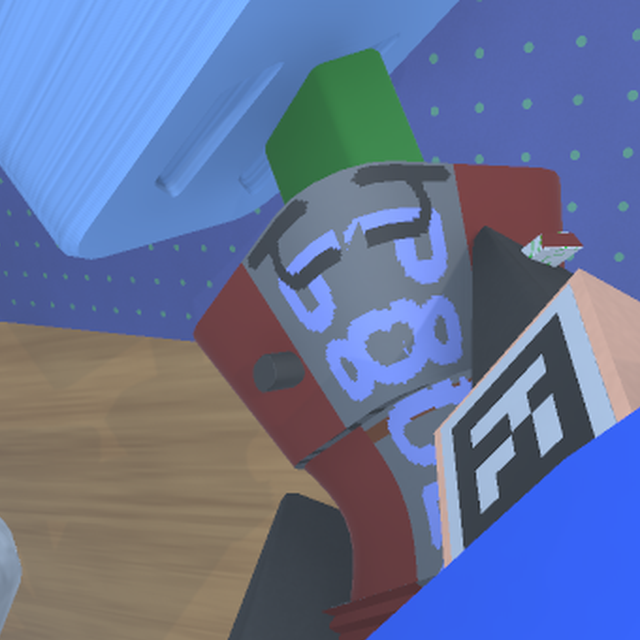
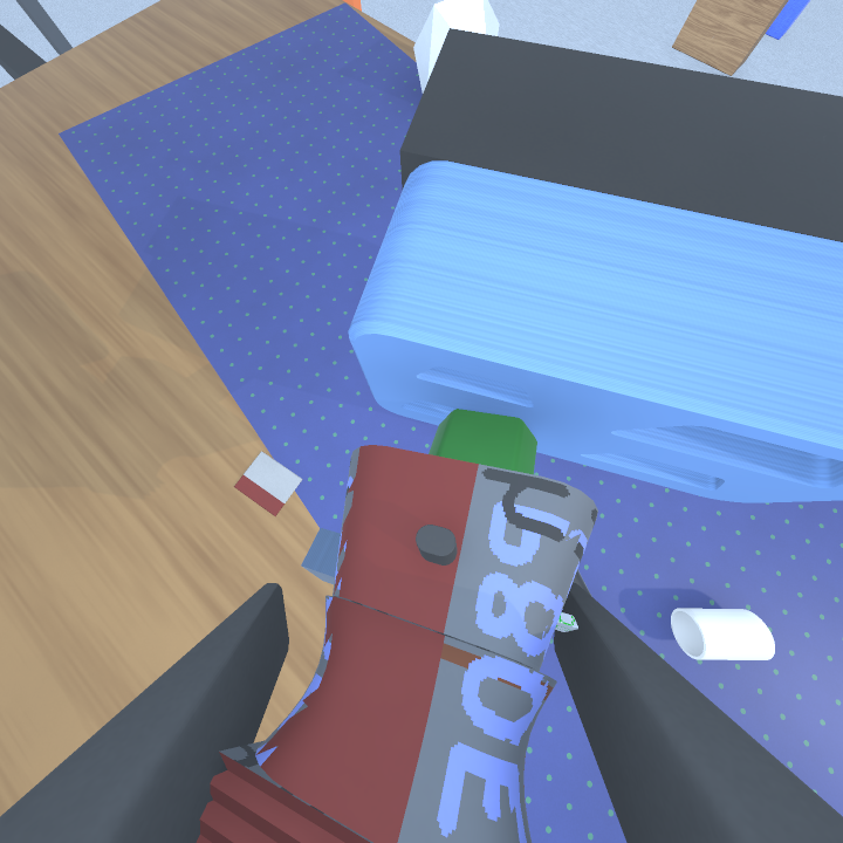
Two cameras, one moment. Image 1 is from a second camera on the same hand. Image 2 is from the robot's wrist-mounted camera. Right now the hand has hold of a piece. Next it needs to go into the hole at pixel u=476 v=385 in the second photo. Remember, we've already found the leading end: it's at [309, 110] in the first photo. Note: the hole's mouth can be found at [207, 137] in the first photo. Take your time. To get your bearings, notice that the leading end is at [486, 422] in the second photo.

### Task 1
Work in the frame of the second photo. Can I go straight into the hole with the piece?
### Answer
Not yet. Tilt the piece's rear end 21° away from the camera, pivoting on its leading end. Turn it 14° clockwise, as seen from its rear end. Move the piece 4.5 mm left and 18.3 mm towards the camera. Then push it straight in.

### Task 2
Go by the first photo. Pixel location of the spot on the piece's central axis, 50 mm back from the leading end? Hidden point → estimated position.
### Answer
[423, 406]

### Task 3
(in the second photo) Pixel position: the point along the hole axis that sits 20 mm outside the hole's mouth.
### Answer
[454, 471]

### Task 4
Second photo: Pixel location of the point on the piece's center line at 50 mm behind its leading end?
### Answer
[435, 628]

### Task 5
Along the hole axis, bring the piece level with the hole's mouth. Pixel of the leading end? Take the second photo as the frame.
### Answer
[488, 415]

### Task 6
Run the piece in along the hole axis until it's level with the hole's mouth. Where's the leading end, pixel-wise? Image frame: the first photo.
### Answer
[301, 99]

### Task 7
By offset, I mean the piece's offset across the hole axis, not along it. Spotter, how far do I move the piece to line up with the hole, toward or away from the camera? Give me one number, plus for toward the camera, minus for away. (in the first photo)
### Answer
+12.2 mm

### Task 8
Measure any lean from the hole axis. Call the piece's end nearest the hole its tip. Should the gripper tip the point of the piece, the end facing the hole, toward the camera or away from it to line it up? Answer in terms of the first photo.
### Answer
Toward the camera

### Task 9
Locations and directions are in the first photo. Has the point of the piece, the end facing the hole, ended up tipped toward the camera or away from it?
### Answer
Away from it
